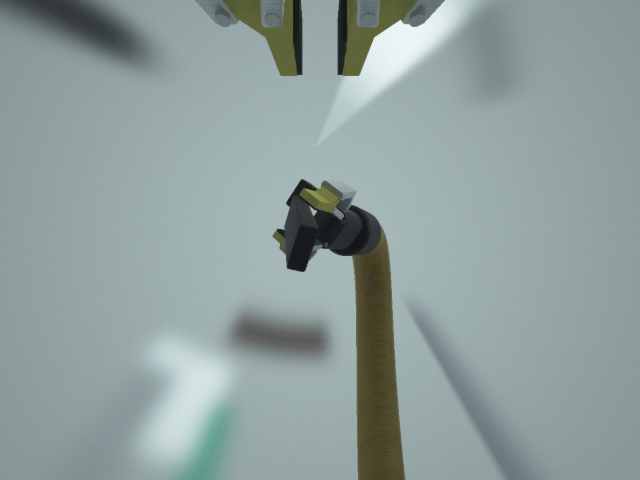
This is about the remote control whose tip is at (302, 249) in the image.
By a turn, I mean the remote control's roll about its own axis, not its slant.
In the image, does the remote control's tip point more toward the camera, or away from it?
toward

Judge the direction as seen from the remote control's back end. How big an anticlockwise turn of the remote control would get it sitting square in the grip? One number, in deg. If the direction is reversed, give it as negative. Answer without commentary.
+16

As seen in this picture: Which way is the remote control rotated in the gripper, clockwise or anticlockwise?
anticlockwise

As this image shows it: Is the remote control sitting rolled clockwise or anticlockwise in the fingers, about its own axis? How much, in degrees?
16° anticlockwise

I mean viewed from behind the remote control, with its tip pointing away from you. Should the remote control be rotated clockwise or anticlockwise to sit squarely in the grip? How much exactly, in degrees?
16° anticlockwise
